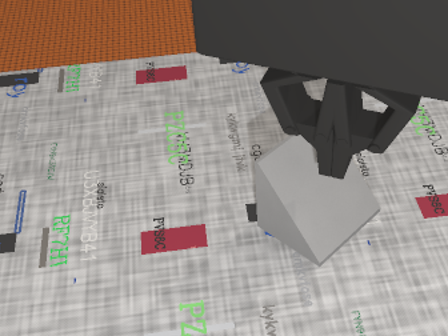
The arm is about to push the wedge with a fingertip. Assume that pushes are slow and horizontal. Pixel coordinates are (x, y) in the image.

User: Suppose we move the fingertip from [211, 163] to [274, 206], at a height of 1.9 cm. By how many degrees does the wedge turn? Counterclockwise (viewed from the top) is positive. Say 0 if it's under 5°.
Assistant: 47
